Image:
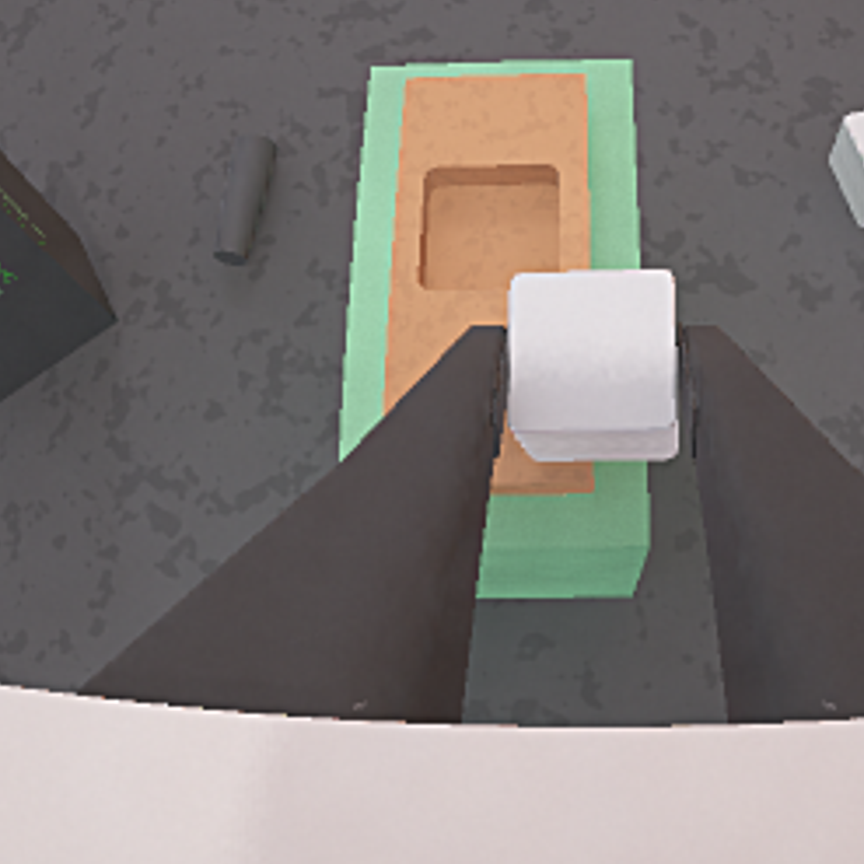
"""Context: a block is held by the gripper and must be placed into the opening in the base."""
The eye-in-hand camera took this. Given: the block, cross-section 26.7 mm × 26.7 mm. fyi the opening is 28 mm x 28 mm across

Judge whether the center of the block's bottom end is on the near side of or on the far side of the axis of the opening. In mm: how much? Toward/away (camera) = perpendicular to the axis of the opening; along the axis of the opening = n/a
39 mm to the near side
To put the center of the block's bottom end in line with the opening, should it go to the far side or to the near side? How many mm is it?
39 mm to the far side
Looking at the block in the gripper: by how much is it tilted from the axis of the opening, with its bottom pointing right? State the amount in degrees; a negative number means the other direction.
+5
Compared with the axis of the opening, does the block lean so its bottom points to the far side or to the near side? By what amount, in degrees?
3° to the far side
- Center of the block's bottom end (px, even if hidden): (602, 388)
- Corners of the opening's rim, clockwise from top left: (424, 167), (559, 163), (560, 288), (417, 290)
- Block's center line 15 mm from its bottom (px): (596, 365)
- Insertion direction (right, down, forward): [0.00, 0.35, 0.94]
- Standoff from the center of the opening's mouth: 7 mm
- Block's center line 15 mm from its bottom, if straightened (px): (603, 360)
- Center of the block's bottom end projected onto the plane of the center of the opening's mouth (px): (602, 399)
